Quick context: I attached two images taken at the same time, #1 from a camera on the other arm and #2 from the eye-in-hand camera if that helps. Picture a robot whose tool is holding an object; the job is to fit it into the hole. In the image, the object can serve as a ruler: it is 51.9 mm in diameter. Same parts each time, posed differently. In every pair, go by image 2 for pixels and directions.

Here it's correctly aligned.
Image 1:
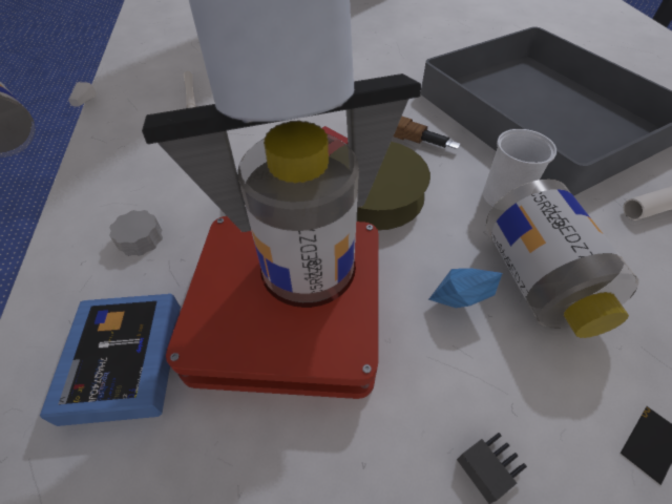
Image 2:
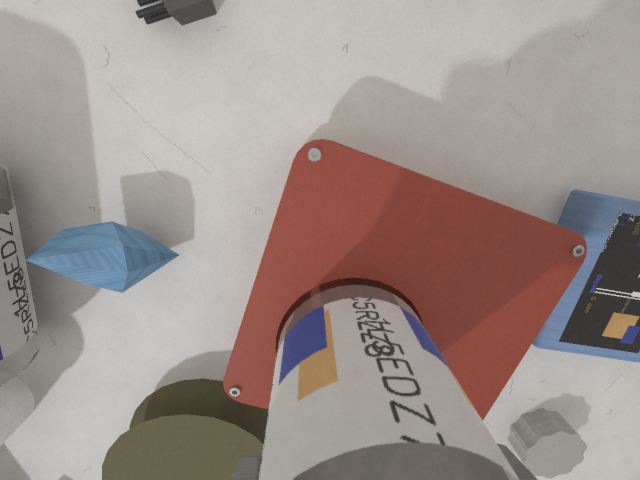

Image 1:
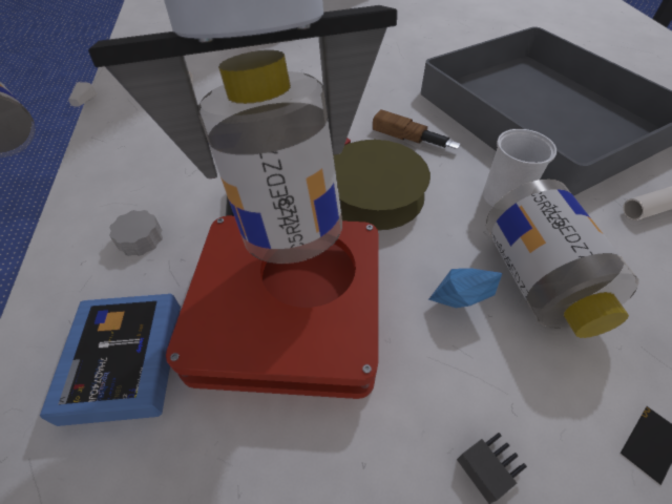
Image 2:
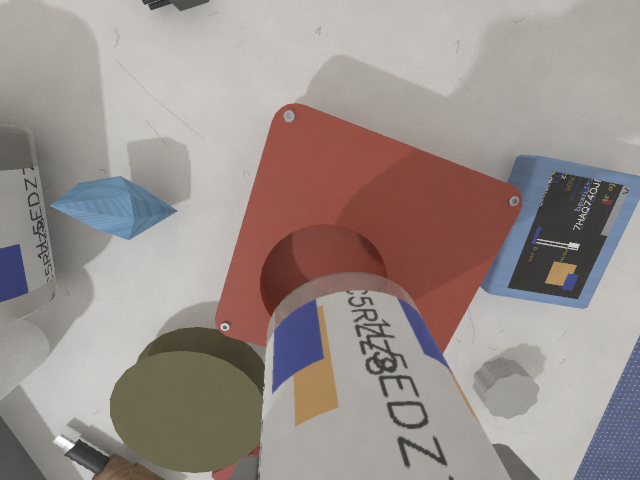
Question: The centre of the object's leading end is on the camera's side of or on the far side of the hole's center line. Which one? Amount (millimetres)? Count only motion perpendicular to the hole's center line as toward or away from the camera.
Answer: 5 mm to the far side
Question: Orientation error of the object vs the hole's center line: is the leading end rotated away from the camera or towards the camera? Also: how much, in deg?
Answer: 12° towards
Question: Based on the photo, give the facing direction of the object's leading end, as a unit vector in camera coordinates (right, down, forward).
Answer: [-0.10, -0.49, 0.87]
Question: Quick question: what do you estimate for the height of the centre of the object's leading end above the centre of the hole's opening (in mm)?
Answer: 26

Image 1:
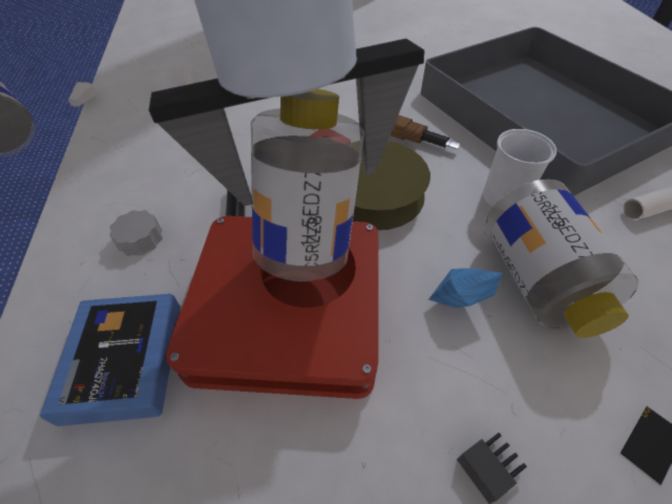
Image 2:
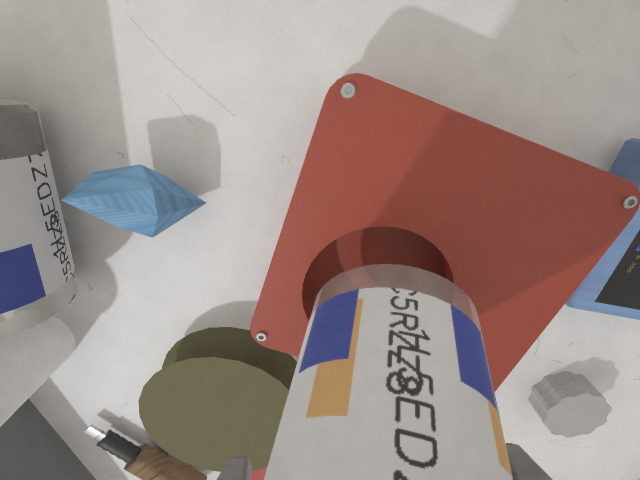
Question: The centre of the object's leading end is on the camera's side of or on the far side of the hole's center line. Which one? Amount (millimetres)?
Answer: 3 mm to the far side
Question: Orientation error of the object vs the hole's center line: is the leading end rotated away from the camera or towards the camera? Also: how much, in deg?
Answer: 13° towards
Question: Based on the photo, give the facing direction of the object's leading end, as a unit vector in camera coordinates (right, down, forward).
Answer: [0.21, -0.62, 0.75]
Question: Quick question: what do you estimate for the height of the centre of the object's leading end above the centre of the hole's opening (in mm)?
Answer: 10
